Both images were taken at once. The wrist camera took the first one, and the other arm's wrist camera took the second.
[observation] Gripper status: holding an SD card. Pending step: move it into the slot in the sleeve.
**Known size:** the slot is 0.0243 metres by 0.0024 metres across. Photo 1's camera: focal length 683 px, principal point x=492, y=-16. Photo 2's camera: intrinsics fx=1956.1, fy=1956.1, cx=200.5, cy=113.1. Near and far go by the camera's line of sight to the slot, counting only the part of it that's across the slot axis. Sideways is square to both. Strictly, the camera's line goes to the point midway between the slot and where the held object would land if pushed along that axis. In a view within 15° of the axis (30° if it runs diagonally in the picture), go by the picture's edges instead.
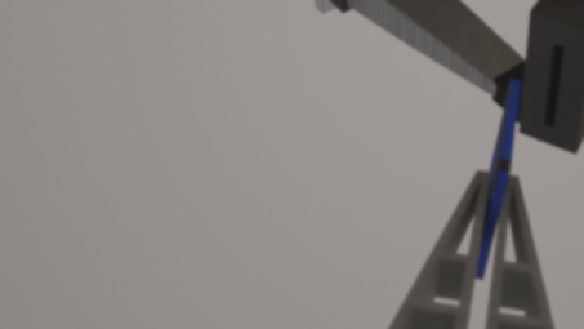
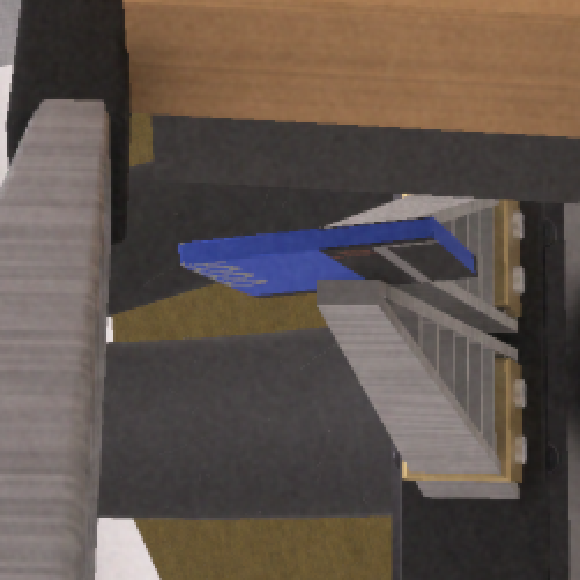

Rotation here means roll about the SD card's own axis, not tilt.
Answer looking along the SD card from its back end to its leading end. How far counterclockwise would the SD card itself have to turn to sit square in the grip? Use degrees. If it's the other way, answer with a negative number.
5
